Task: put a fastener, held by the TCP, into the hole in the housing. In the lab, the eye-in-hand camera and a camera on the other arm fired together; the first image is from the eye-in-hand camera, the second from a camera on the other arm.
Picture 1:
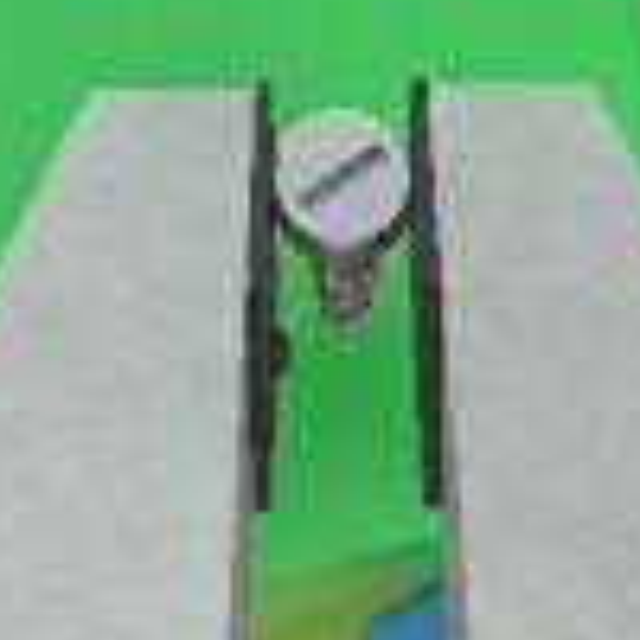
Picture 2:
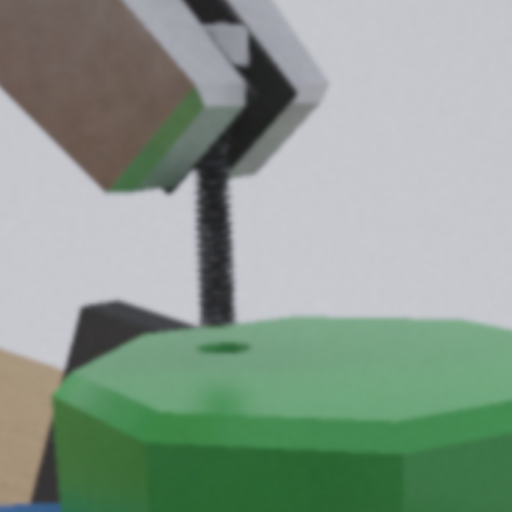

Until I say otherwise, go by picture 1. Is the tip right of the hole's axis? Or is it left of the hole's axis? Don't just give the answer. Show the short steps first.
Tip at [344, 294], hole at [255, 349]
Gap along the axis ≈ 2.6 mm
Pushed straight in, it lands at [344, 306]
Its miss has a component of 89.1 px right
Scale that way ≈ 22.02 px/mm
Offset = 89.1 / 22.02 = 4.0 mm
=> right

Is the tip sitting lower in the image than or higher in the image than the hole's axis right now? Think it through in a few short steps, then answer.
Tip at [344, 294], hole at [255, 349]
Gap along the axis ≈ 2.6 mm
Pushed straight in, it lands at [344, 306]
Its miss has a component of 42.4 px up in the image
Scale that way ≈ 21.6 px/mm
Offset = 42.4 / 21.6 = 2.0 mm
=> higher

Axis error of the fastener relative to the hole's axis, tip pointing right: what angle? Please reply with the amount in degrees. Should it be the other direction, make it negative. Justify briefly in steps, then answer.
Tip at [344, 294]
20 mm back along its center line: [342, 180]
If it were straight, that would be at [341, 179]
The difference has a component of 0.7 px right
At about 25.97 px/mm, that's 0.7 / 25.97 = 0.0 mm
Its tail end leans asin(0.0 / 20) = 0° that way
=> 0
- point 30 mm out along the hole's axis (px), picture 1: [228, 179]
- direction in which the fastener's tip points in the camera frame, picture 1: [-0.01, 0.29, 0.96]
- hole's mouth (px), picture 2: [223, 348]
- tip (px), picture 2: [218, 324]
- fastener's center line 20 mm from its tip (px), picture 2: [206, 33]
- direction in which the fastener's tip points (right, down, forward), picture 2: [0.03, 0.95, 0.32]
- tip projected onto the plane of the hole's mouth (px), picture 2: [219, 359]
